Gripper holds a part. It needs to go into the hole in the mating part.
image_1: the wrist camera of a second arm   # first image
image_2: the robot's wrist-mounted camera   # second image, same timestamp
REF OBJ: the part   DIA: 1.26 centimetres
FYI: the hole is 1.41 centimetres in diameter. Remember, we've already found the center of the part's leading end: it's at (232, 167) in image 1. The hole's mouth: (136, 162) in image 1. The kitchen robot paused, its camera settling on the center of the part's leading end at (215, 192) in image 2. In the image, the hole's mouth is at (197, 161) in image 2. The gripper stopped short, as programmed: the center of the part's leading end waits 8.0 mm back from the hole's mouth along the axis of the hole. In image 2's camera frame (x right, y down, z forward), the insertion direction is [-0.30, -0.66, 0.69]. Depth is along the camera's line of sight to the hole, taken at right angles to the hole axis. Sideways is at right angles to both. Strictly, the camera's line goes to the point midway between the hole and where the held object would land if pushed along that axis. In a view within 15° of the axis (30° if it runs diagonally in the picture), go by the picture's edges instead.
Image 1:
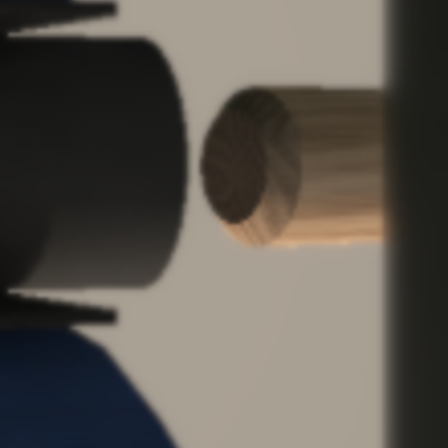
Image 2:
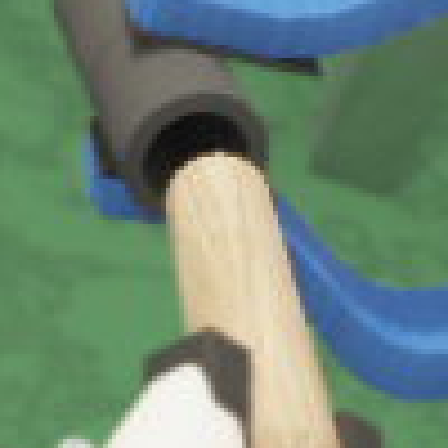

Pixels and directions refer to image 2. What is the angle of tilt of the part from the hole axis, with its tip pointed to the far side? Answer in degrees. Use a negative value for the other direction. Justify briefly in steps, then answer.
If it were straight, the part would be seen about 37° from end-on
It's seen about 32° from end-on
Its rear end leans 37 - 32 = 5° to the near side, so its tip points to the far side
=> 5
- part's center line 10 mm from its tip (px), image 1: (336, 165)
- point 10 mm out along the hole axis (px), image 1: (255, 162)
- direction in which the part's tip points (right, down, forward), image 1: [-0.92, 0.01, -0.39]
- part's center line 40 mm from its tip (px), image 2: (262, 405)
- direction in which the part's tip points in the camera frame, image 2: [-0.15, -0.65, 0.74]
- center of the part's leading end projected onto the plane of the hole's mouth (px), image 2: (198, 159)
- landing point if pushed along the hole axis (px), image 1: (136, 167)
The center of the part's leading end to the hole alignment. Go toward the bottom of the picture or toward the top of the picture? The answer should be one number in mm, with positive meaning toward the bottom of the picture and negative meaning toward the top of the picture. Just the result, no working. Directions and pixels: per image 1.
-0.3
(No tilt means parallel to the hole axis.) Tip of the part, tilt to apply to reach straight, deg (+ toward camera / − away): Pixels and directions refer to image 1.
-9°
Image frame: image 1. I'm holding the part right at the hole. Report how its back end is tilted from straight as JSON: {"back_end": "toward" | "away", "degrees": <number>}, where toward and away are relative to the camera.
{"back_end": "away", "degrees": 9}
